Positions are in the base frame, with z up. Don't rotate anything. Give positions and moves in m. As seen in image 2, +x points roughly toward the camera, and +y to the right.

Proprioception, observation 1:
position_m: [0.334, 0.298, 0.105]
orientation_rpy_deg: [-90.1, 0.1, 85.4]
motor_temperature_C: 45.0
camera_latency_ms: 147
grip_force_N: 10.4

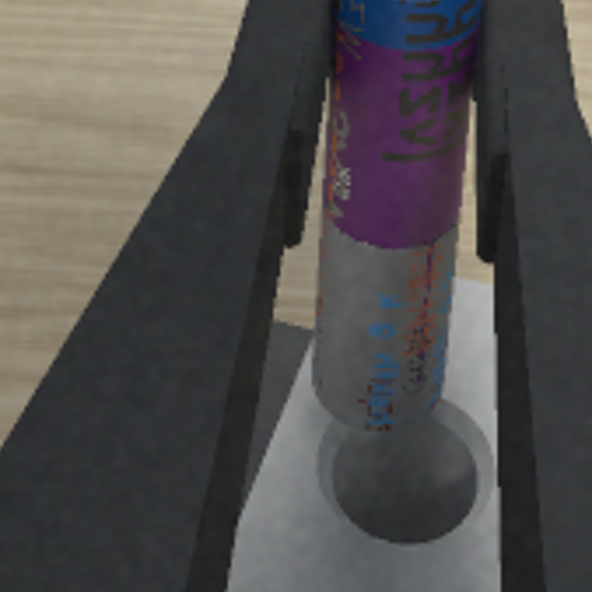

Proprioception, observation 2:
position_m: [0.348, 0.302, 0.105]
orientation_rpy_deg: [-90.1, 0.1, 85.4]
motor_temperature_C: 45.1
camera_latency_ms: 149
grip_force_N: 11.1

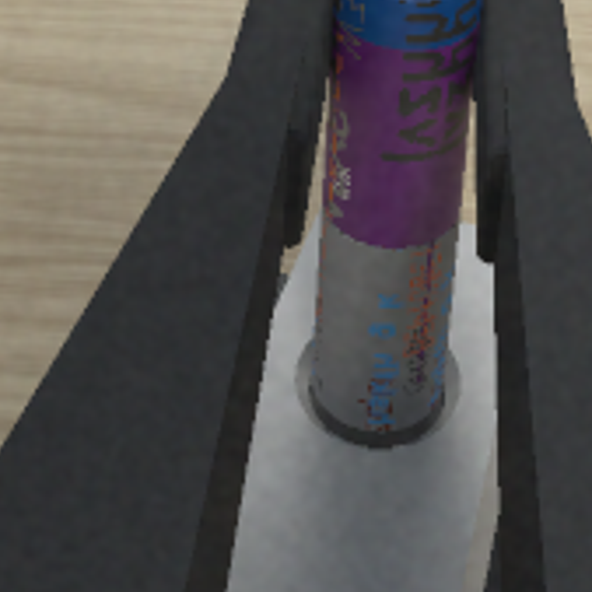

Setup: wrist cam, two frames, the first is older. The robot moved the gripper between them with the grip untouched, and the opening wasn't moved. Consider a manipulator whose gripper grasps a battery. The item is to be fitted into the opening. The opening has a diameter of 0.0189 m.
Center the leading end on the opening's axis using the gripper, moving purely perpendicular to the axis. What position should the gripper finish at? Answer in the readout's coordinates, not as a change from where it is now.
[0.348, 0.302, 0.105]
